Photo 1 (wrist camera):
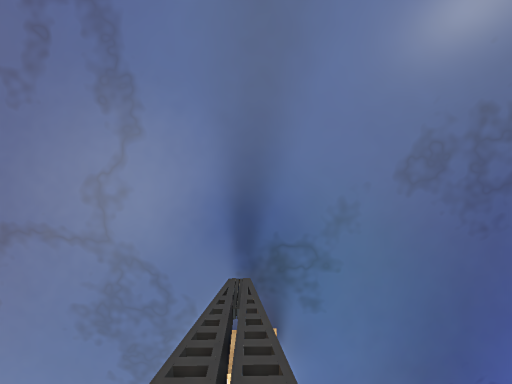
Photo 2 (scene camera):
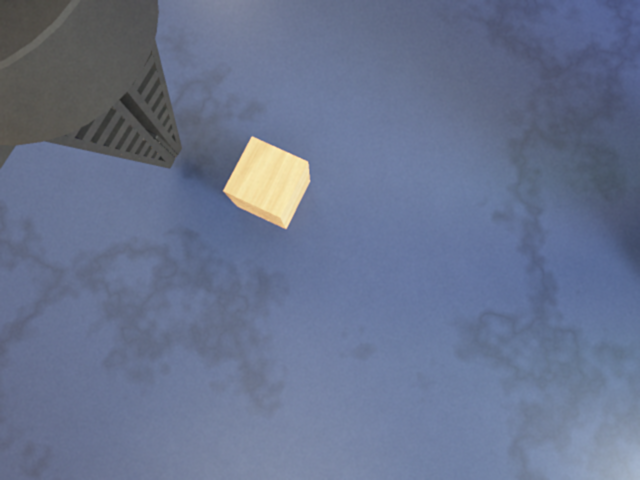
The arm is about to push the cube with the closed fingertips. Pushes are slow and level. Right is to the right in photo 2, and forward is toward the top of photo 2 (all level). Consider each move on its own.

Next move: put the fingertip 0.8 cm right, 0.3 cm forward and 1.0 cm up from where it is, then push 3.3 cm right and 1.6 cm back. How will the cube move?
It slides along with almost no turn.

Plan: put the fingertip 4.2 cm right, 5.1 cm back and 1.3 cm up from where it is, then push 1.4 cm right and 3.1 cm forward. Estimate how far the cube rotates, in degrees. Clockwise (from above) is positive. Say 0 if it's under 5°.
-26

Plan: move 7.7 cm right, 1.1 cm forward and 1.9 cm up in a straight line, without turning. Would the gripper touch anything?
Yes.

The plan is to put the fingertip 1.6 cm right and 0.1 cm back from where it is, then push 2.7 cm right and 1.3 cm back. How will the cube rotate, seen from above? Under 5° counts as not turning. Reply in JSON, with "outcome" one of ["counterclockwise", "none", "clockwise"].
{"outcome": "none"}

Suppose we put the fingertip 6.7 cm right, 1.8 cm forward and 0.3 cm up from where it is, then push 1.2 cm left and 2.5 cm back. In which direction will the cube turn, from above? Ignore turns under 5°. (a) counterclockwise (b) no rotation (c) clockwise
b

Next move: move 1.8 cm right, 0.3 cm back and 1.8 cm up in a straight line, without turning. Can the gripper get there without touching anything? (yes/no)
yes

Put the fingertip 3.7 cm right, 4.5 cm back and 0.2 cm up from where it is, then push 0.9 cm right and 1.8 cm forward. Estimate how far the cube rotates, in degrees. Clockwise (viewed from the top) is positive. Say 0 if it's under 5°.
0

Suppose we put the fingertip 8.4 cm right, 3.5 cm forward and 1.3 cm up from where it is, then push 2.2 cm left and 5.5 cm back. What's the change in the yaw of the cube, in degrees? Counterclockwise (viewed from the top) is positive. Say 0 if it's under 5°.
-40

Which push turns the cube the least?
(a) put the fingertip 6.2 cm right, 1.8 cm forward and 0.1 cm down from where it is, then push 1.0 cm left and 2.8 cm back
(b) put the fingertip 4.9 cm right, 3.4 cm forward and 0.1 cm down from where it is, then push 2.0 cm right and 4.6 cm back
(a)

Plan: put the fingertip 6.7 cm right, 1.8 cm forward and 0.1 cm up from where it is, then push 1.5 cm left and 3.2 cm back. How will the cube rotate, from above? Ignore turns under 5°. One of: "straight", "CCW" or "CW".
straight

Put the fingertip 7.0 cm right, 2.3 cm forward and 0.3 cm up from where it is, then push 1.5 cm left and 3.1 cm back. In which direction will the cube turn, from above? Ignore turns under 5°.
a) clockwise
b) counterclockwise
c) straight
c
